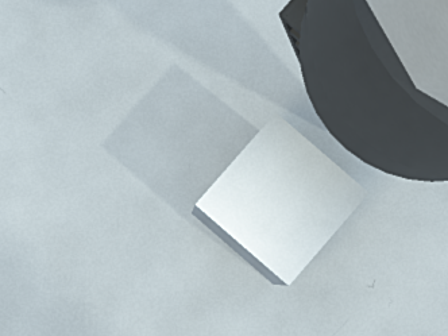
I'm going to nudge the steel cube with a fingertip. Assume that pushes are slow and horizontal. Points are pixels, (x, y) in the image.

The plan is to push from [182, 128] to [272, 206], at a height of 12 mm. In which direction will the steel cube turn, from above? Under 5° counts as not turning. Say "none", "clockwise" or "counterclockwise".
none
